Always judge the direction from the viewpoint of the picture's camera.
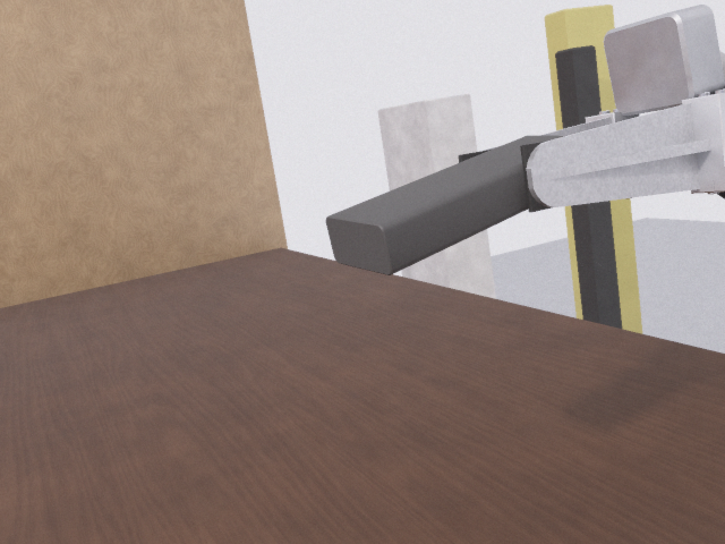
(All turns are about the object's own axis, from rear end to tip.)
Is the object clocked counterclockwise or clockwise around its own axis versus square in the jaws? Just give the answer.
clockwise
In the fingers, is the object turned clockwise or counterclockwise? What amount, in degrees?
8° clockwise
